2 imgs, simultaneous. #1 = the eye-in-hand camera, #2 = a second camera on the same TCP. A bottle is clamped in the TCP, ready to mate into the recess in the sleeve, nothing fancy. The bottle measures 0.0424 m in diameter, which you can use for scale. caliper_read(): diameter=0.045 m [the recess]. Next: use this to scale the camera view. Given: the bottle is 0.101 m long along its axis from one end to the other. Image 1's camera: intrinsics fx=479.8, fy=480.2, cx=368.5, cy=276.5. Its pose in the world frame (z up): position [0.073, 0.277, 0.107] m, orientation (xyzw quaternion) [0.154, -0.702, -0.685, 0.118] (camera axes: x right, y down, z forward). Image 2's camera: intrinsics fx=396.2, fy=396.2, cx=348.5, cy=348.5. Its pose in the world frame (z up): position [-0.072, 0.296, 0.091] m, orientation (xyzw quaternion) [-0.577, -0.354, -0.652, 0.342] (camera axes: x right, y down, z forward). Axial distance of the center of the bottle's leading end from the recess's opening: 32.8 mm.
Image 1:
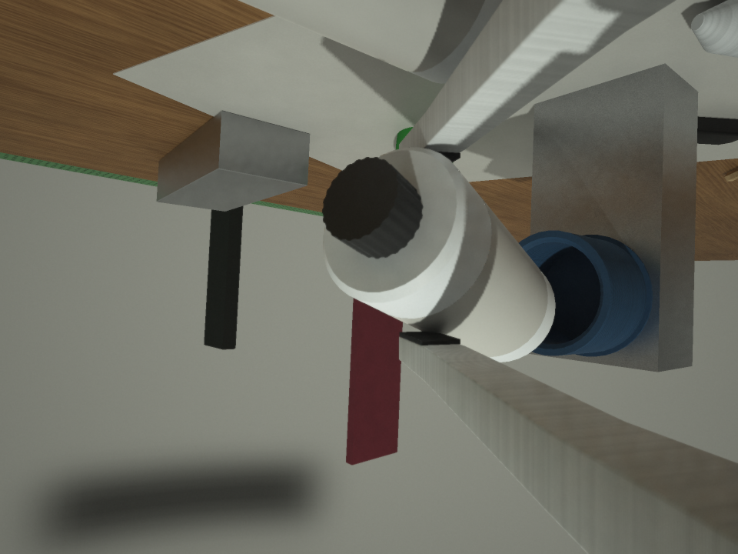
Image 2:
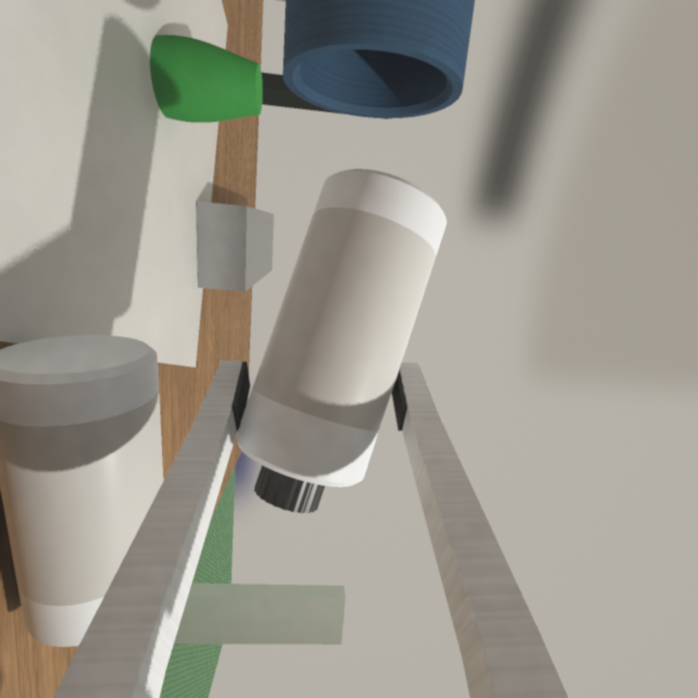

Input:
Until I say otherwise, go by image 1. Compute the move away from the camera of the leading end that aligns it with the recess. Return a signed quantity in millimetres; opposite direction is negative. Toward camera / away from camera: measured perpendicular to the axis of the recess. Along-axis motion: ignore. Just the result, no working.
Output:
-0.3
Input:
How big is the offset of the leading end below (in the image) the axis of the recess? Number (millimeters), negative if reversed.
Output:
7.8
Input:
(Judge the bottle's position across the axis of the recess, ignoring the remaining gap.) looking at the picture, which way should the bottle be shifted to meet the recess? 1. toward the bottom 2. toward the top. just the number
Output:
2
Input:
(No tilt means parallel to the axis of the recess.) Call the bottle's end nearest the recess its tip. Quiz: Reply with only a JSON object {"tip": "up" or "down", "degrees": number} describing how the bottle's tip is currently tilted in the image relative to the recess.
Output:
{"tip": "down", "degrees": 15}
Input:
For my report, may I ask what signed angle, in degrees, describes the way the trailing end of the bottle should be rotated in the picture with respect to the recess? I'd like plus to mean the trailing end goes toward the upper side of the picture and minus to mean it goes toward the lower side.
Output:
-15°
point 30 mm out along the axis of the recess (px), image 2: [363, 191]
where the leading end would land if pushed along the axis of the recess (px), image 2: [396, 92]
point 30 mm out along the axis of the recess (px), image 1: [506, 290]
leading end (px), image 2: [385, 203]
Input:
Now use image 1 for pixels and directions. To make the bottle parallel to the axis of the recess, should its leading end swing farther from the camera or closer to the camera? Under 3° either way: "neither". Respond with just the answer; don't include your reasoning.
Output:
closer
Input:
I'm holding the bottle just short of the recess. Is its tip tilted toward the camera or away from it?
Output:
Away from the camera.
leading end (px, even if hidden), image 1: [500, 309]
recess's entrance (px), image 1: [547, 292]
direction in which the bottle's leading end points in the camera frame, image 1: [0.54, 0.31, 0.78]
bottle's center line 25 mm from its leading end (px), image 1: [477, 291]
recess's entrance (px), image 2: [372, 88]
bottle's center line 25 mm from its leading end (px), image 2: [361, 273]
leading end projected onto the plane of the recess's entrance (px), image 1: [545, 310]
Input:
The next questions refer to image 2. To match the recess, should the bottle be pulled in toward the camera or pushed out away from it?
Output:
Pulled in
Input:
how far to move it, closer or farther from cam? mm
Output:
closer, 1.2 mm
